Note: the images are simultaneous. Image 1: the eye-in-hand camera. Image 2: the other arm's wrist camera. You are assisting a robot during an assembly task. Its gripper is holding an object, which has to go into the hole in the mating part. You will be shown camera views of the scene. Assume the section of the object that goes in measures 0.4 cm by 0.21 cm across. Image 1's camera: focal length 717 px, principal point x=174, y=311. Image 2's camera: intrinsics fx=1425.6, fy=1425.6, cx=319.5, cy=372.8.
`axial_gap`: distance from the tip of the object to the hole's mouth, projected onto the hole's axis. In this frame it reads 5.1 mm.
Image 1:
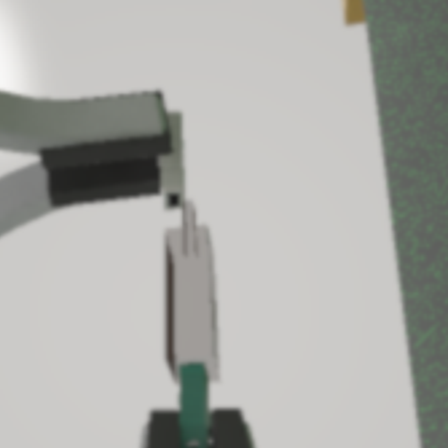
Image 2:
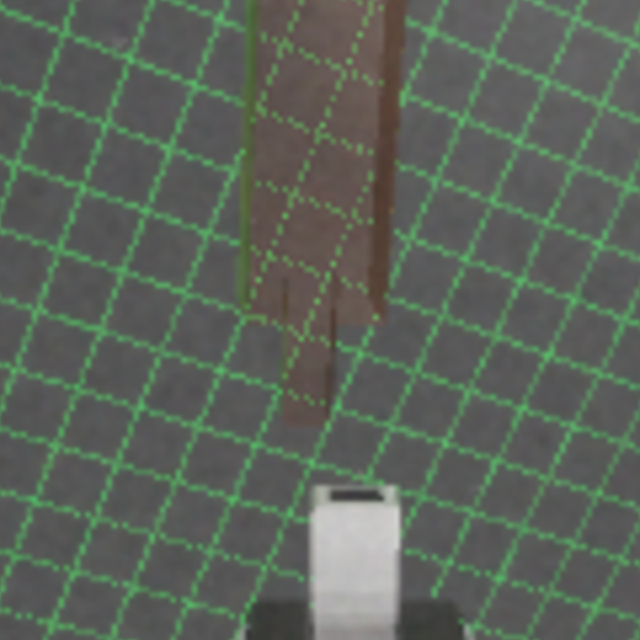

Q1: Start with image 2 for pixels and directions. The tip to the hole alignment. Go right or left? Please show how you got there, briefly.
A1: Tip at x=304, y=422, hole at x=354, y=495
Gap along the axis ≈ 5.1 mm
Pushed straight in, it lands at x=304, y=480
Its miss has a component of 50.2 px left
Scale that way ≈ 12.22 px/mm
Offset = 50.2 / 12.22 = 4.1 mm
Final answer: right
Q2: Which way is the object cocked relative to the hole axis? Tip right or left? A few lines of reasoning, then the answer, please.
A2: Tip at x=304, y=422
30 mm back along its center line: x=322, y=48
If it were straight, that would be at x=303, y=47
The difference has a component of 19.6 px right
At about 13.34 px/mm, that's 19.6 / 13.34 = 1.5 mm
Its back end leans asin(1.5 / 30) = 3° that way, so its tip points left
Final answer: left
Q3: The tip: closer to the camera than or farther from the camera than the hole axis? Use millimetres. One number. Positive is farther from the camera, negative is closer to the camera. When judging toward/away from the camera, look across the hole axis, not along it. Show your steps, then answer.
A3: Image 2: tip at x=304, y=422, hole at x=354, y=495
Image 1: tip at x=189, y=204, hole at x=173, y=200
Let g be the gap along the axis, d the offset away from image 2's camera, and s the offset to the right in image 2
s ≈ -4.1 mm
In image 2 it looks 5.9 mm out along the axis: 0.92 g + 0.39 d + 0.01 s = 5.9
In image 1 it looks 3.1 mm across the axis (right is positive): 1.0 d - 0.02 s = 3.1
Solving: g = 5.2 mm, d = 3.0 mm
Final answer: +3.0
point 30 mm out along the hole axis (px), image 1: x=177, y=320
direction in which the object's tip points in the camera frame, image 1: [-0.01, -0.86, 0.51]
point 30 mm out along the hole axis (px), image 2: x=357, y=122
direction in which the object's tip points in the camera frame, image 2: [-0.05, 0.94, 0.33]
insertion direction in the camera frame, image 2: [0.00, 0.95, 0.31]
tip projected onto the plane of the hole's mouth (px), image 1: x=188, y=186
